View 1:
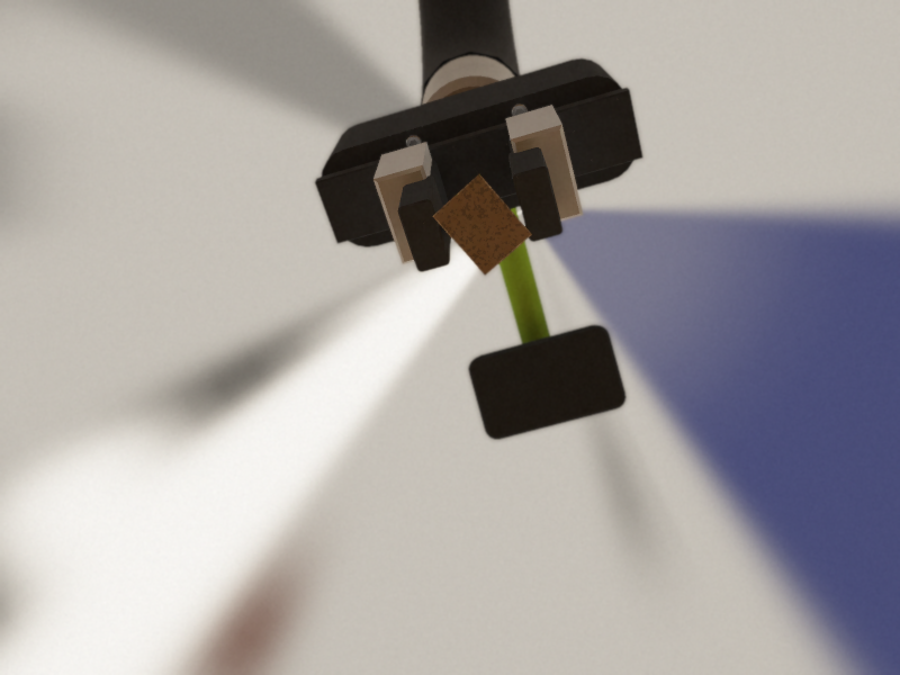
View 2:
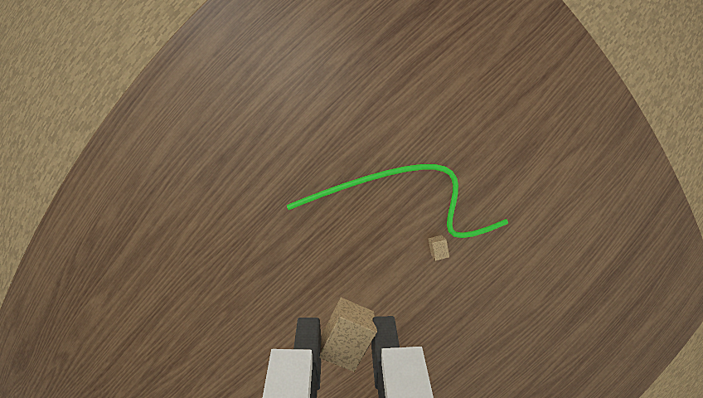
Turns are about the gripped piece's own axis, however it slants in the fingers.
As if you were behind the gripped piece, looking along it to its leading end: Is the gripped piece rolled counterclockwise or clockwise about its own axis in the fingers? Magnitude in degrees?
26.2 degrees clockwise
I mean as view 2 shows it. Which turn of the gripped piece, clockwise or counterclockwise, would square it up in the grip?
counterclockwise
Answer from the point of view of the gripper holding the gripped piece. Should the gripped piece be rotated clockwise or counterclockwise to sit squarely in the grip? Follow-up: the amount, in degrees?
26.2 degrees counterclockwise
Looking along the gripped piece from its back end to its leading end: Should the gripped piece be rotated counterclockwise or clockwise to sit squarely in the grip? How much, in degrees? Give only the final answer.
26.2 degrees counterclockwise
